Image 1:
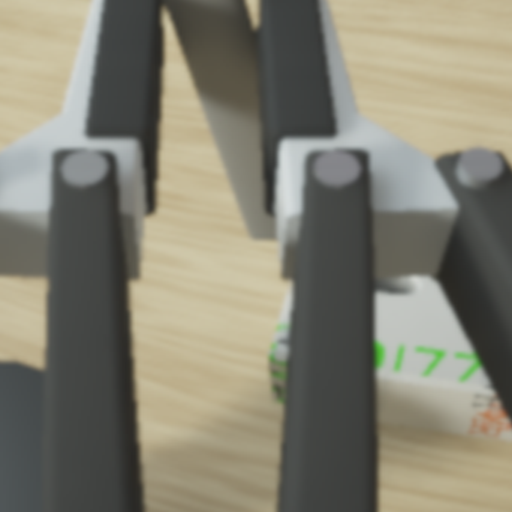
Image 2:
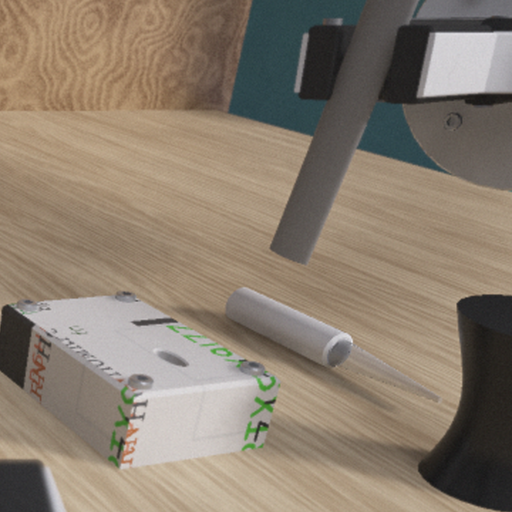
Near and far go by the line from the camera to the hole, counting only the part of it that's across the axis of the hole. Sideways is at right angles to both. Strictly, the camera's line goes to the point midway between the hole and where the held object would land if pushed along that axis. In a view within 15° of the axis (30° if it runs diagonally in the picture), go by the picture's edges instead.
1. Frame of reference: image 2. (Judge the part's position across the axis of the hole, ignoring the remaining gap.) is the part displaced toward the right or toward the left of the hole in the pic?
toward the right
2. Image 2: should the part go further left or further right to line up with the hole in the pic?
further left
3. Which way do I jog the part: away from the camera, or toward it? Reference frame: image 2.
away
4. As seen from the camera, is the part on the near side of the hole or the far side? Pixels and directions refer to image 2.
near
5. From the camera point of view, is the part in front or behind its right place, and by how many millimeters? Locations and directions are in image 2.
In front, 2.4 mm
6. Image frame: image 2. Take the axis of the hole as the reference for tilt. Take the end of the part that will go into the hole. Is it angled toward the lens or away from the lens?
Away from the lens
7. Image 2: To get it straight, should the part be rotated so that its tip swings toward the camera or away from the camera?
Toward the camera
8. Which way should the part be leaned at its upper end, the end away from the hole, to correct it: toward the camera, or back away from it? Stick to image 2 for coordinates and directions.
Back away from it
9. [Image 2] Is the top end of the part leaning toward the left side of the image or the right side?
Right side
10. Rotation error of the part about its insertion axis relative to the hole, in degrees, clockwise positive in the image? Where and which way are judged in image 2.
-18
